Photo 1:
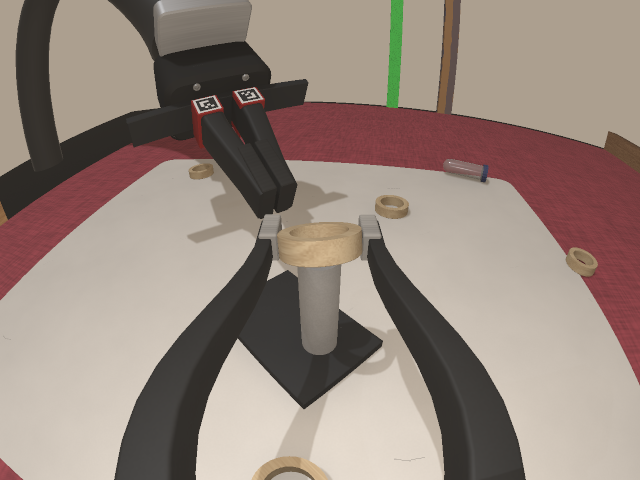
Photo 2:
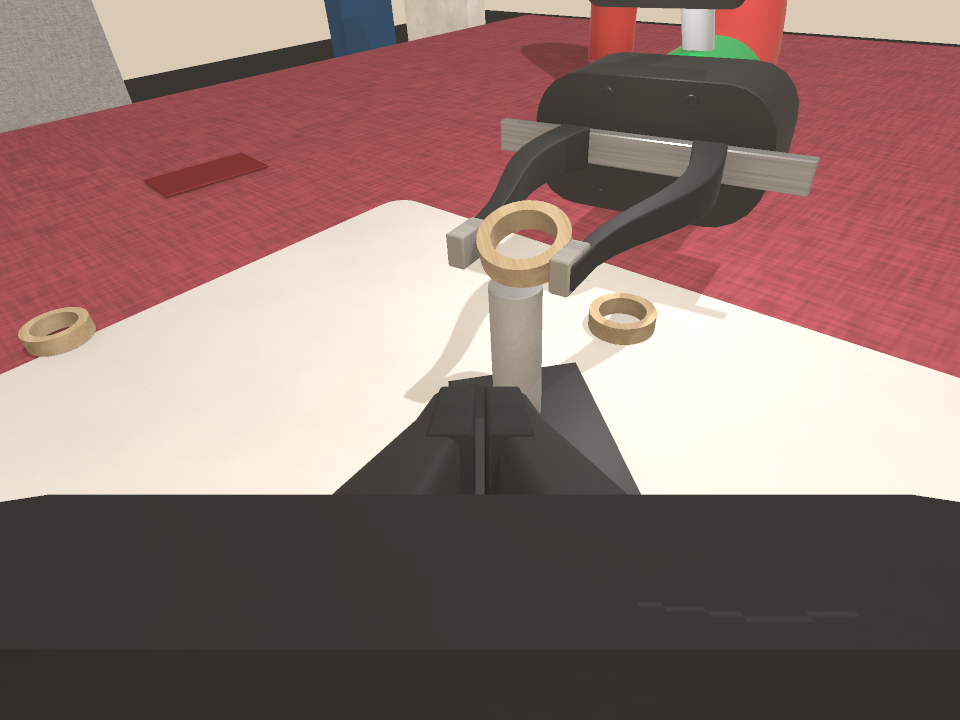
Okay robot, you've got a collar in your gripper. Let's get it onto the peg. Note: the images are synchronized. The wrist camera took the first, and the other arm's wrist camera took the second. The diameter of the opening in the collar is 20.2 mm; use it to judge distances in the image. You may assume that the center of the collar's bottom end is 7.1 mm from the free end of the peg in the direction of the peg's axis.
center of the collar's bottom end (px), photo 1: (320,253)
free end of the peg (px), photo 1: (319,256)
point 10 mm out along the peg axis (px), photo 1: (319,234)
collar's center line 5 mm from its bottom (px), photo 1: (319,239)
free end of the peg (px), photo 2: (515,285)
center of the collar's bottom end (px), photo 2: (526,252)
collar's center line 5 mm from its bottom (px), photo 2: (524,241)
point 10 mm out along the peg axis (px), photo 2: (514,255)
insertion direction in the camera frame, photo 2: [0.05, 0.79, 0.61]
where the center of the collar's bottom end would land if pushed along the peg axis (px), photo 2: (526,273)
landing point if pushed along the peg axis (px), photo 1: (320,269)
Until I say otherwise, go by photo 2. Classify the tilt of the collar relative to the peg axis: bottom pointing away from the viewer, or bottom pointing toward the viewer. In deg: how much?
away, 19°
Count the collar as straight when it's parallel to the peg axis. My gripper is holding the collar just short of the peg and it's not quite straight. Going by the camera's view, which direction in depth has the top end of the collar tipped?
Toward the camera
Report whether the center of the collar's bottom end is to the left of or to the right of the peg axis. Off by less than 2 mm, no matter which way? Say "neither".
right
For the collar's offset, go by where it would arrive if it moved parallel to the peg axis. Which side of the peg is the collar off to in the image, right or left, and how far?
Right, 3.5 mm
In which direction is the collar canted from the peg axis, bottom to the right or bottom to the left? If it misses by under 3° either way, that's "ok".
right
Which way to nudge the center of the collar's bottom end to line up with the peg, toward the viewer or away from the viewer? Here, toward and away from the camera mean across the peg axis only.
toward
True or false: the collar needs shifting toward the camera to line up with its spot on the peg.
True
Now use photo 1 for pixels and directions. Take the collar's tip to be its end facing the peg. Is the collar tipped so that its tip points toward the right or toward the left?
Its tip points toward the right.
